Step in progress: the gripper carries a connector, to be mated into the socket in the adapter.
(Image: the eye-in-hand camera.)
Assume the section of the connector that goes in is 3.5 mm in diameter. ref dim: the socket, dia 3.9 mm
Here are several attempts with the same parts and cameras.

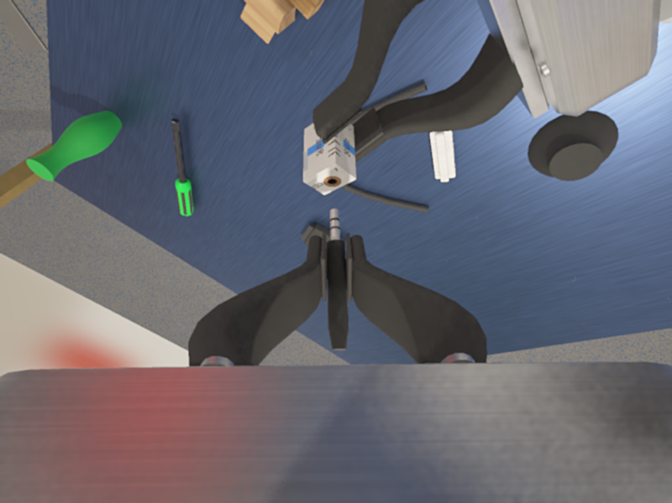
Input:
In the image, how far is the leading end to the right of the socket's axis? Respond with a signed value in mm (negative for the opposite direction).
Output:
1
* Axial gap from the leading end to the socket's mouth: 12 mm

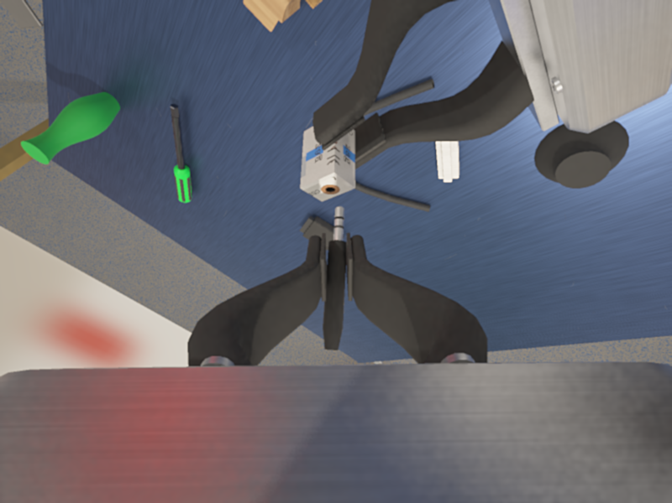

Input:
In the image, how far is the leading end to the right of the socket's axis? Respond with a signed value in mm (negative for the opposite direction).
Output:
4
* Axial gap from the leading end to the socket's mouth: 6 mm

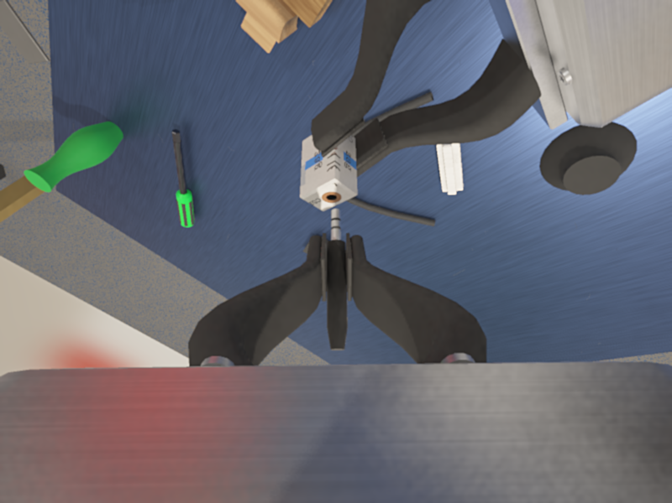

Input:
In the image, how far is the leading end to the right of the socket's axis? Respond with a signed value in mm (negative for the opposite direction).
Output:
2
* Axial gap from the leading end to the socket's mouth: 0 mm

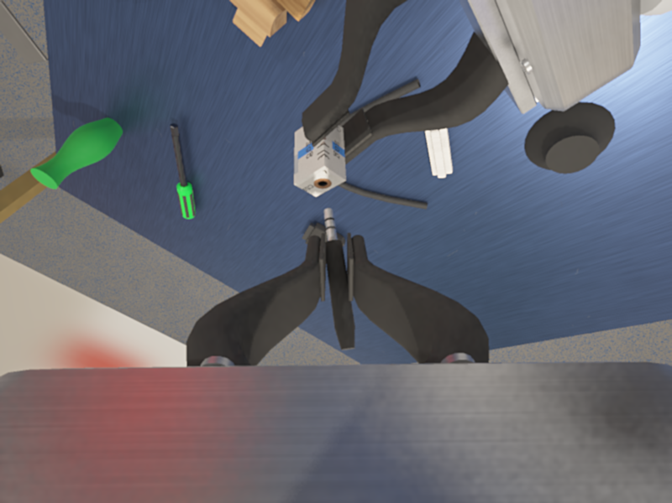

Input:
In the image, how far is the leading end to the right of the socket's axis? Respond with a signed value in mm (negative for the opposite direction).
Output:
2
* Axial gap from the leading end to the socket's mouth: 12 mm

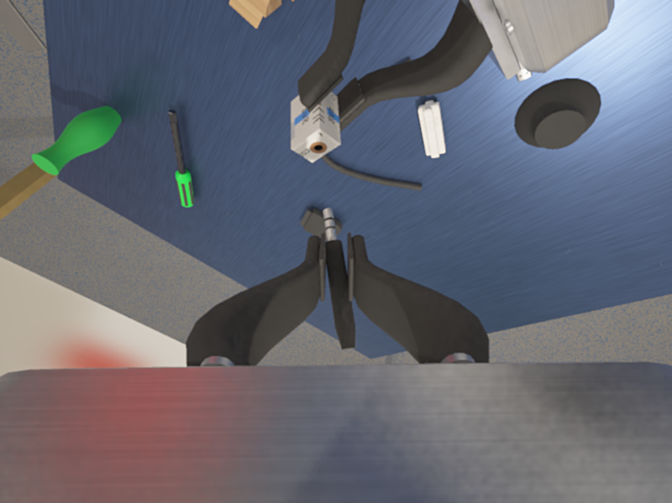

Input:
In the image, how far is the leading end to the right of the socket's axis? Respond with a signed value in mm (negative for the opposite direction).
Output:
3
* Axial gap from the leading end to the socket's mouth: 30 mm

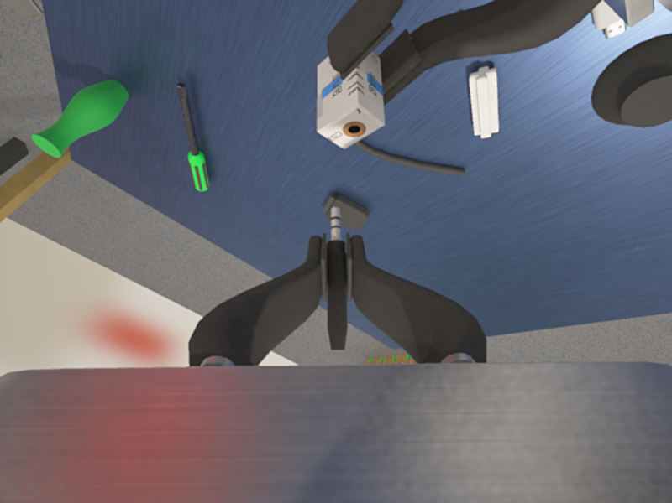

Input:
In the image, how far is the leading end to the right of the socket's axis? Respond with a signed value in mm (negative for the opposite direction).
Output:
-7
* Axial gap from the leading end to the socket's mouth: 12 mm

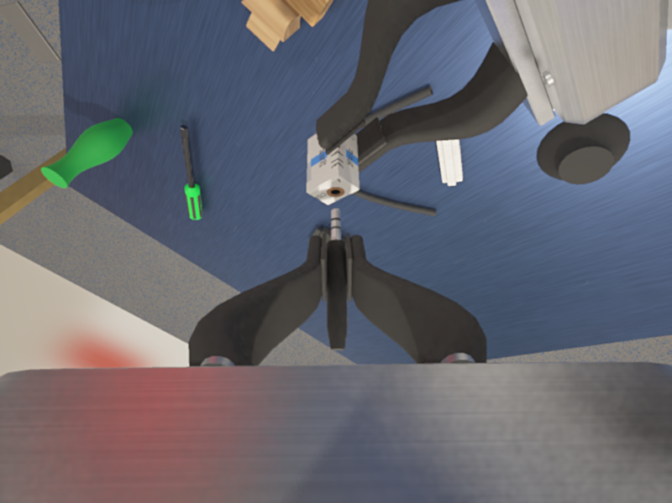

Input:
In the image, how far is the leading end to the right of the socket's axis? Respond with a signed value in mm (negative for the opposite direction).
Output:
0
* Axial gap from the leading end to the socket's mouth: 8 mm

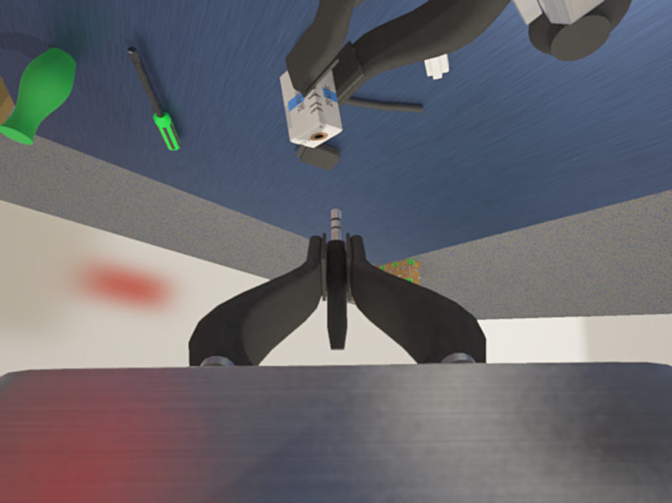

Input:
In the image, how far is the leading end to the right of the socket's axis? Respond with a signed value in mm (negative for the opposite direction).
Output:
2
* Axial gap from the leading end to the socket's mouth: 29 mm
